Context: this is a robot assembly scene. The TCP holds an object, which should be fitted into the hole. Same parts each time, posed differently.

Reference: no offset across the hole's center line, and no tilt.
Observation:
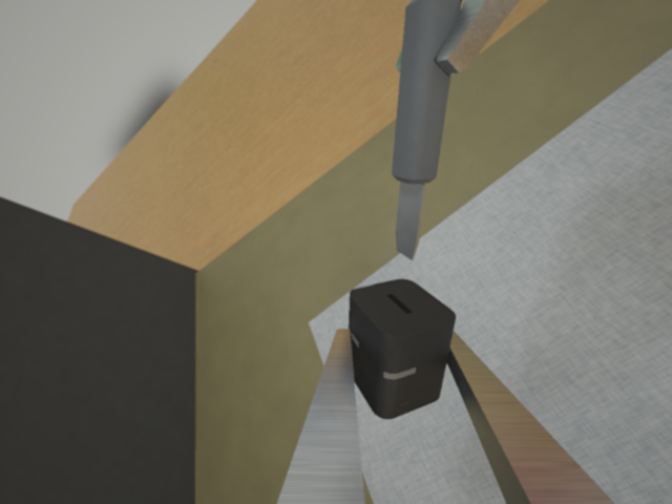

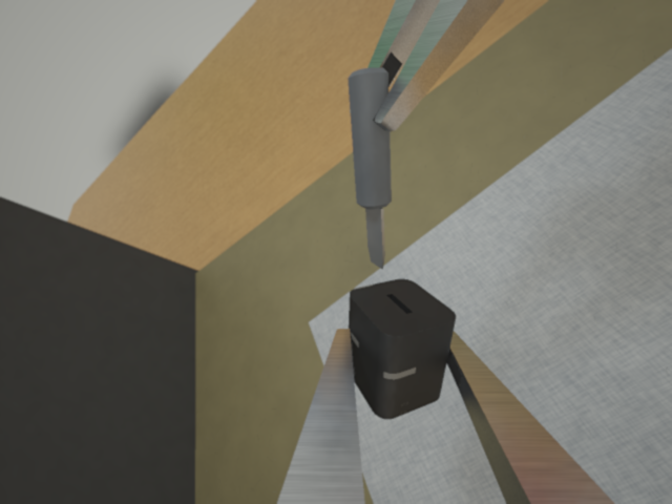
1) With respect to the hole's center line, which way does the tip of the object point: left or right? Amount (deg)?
right, 6°
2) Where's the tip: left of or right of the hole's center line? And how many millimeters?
left, 12.3 mm
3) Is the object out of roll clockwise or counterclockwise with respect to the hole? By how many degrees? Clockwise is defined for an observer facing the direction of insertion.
counterclockwise, 1°
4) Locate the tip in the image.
(376, 265)
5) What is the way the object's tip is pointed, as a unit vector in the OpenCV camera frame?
[0.09, 0.92, 0.38]

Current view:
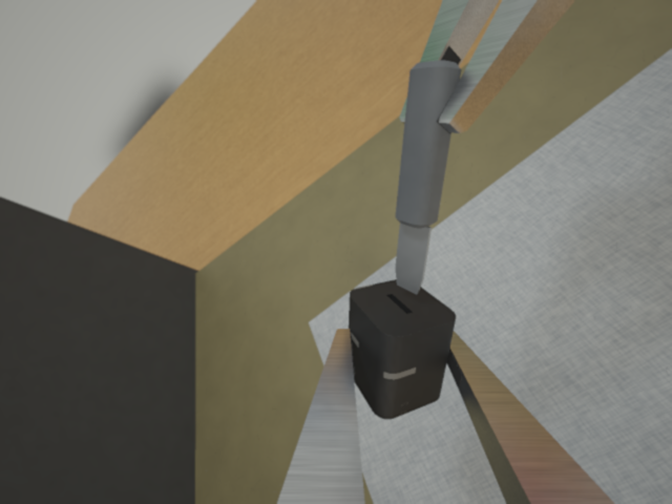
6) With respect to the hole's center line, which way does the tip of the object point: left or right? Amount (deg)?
0°
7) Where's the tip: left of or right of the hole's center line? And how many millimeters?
right, 2.7 mm
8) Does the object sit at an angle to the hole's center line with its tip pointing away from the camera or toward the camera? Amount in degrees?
0°
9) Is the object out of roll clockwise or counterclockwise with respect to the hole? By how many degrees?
counterclockwise, 17°
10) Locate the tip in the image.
(406, 289)
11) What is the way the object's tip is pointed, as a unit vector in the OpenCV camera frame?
[-0.02, 0.92, 0.40]
